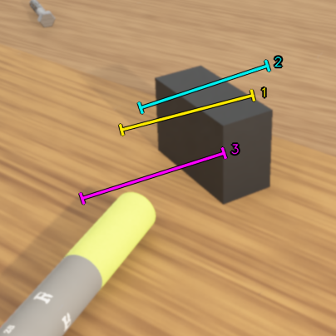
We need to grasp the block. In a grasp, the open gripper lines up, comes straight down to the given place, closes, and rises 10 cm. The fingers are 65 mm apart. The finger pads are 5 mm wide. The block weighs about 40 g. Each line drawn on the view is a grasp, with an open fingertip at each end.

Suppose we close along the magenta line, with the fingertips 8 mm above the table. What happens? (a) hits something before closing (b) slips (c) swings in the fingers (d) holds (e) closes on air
a
